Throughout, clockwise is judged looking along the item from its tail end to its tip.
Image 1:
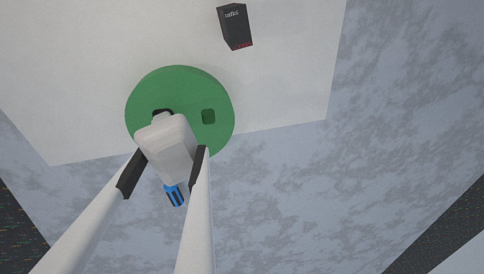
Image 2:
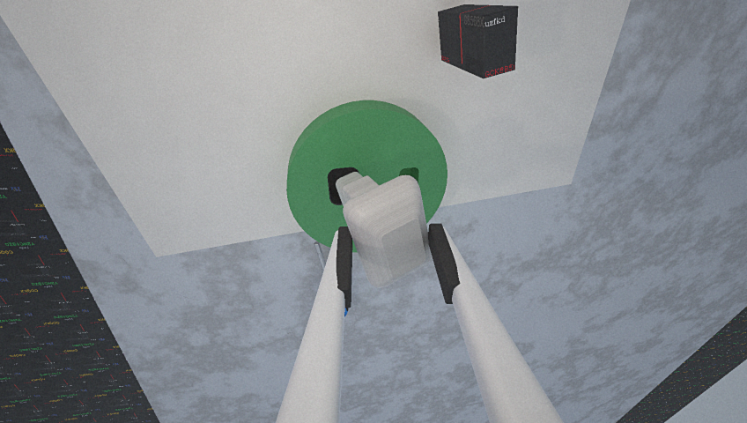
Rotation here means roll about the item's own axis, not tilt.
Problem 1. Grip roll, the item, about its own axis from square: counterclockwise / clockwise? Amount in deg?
14.0° counterclockwise
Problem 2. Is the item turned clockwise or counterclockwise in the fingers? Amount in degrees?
14.0° counterclockwise
